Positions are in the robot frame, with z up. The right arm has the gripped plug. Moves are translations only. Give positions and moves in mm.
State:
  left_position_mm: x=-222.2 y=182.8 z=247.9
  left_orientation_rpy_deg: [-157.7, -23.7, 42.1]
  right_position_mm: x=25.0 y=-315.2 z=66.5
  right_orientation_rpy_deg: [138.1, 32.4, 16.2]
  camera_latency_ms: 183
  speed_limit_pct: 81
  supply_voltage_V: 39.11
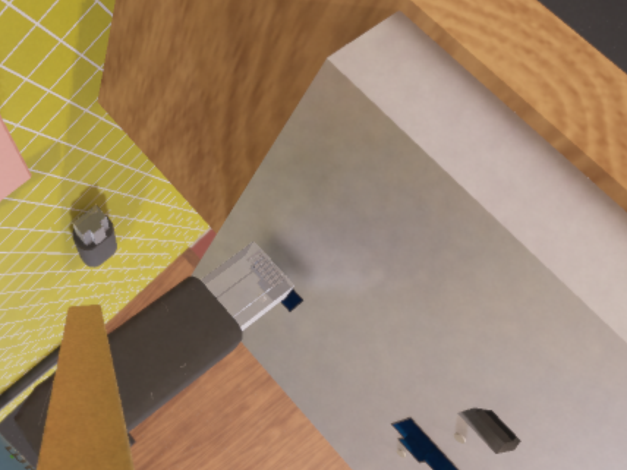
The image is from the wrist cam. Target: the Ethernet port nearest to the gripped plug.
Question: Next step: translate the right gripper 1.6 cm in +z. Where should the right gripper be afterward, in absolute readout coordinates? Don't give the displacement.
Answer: x=25.0 y=-315.2 z=82.5

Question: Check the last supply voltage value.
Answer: 39.11 V
